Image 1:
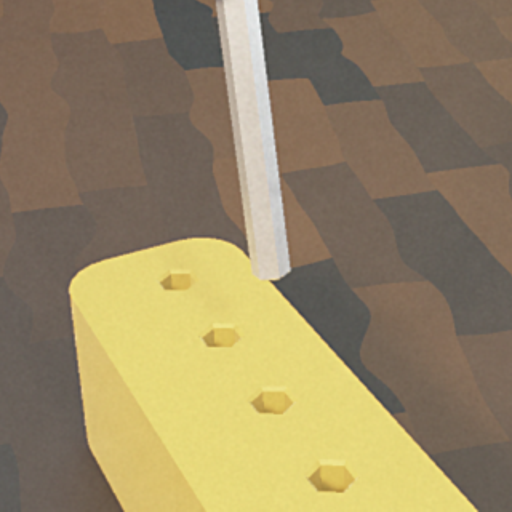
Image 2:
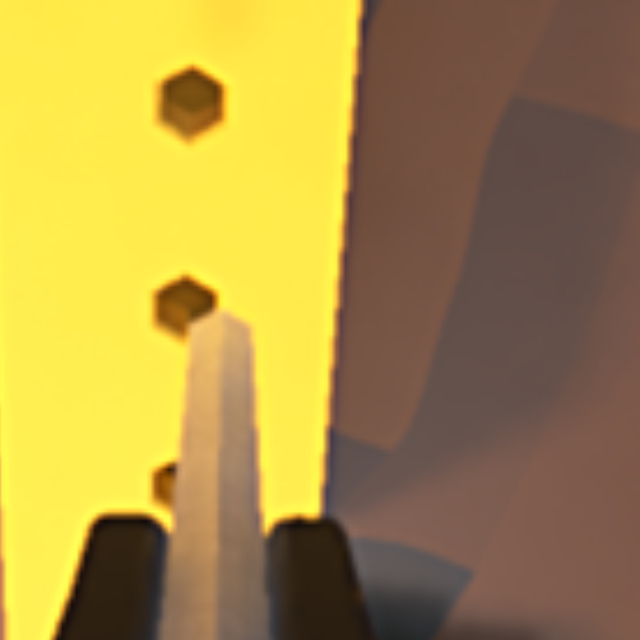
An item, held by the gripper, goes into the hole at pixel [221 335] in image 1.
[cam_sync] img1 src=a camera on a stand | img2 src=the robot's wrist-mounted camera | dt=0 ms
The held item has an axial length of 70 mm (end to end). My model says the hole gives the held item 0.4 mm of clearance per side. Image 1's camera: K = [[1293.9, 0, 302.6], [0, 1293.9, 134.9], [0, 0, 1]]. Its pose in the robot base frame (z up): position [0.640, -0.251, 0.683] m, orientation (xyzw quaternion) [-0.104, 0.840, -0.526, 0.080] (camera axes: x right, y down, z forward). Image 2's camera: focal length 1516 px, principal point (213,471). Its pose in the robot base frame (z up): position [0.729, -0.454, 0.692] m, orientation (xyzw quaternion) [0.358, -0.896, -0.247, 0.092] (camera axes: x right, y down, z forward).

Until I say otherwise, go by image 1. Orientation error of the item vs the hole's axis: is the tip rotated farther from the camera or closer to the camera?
Closer
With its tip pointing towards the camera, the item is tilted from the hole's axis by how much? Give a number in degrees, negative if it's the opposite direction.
10
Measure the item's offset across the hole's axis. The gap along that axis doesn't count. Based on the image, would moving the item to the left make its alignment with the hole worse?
No
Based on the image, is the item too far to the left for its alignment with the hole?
No
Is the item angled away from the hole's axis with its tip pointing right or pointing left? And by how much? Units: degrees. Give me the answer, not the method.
4° right
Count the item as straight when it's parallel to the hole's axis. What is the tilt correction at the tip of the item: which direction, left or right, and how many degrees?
Left, 4°
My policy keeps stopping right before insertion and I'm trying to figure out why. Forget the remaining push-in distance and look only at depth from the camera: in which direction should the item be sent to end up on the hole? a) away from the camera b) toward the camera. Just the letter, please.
a
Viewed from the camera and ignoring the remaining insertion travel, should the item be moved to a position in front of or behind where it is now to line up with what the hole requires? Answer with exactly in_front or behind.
behind
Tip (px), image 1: (271,274)
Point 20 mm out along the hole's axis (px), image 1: (214,232)
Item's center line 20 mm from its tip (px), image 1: (255,150)
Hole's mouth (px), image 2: (191,103)
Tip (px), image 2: (221,341)
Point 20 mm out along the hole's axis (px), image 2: (185,180)
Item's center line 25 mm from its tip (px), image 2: (219,436)
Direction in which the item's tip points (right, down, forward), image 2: [0.01, -0.34, 0.94]
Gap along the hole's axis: 19 mm
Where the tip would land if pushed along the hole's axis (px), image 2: (223,254)
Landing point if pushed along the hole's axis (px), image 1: (275,374)
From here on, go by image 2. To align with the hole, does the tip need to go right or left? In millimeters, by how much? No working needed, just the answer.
3 mm left
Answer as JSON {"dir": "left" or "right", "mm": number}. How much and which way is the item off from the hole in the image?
{"dir": "right", "mm": 3}
